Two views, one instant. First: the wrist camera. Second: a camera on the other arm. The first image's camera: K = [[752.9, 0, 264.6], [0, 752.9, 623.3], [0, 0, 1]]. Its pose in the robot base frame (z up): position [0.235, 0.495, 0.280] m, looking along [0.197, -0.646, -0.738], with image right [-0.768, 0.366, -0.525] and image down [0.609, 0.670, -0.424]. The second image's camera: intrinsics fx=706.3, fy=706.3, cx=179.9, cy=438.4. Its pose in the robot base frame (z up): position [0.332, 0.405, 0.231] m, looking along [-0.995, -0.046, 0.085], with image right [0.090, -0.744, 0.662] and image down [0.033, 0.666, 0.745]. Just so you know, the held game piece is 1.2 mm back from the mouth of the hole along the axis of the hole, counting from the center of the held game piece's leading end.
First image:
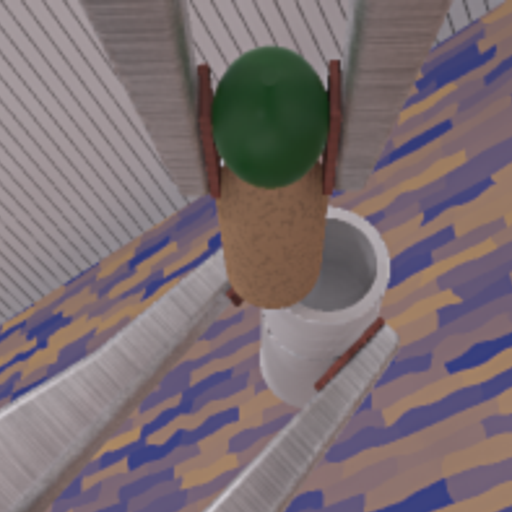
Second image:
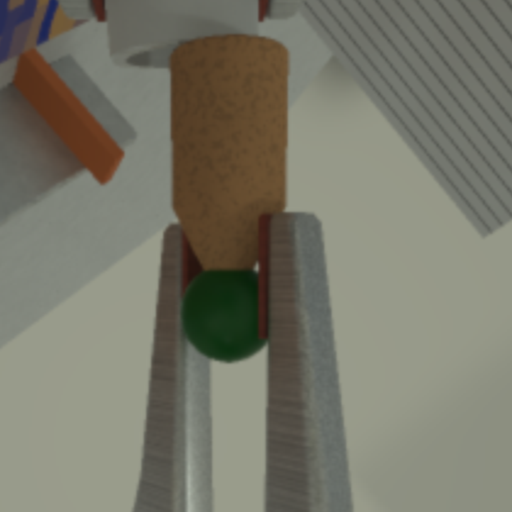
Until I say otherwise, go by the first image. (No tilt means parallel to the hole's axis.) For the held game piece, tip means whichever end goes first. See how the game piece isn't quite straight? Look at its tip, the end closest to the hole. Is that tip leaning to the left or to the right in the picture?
Right
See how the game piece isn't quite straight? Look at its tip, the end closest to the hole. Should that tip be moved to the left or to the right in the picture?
Left
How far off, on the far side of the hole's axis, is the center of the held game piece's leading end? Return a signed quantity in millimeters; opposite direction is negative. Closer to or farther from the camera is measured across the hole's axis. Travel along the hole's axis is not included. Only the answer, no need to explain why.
-2
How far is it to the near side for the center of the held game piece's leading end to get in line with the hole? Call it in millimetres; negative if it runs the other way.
-2
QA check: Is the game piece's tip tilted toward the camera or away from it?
The tip is tilted 6.7° away from the camera.
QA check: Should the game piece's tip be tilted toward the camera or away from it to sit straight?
The tip should be tilted 6.7° toward the camera.
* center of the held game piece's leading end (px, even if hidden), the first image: [273, 263]
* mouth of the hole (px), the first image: [327, 264]
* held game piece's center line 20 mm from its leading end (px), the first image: [272, 204]
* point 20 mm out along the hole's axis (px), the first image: [339, 193]
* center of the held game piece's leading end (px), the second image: [228, 52]
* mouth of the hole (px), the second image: [184, 57]
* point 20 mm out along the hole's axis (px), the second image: [192, 183]
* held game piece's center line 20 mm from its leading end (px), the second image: [229, 186]
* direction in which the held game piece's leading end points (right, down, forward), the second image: [-0.02, -0.97, -0.23]
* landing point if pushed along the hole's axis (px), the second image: [228, 44]
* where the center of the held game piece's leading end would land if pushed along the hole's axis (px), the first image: [273, 266]
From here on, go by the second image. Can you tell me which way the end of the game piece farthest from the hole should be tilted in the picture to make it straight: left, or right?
Right
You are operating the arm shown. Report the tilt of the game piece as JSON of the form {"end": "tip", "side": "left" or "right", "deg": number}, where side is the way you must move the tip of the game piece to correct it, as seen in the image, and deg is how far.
{"end": "tip", "side": "left", "deg": 2.8}
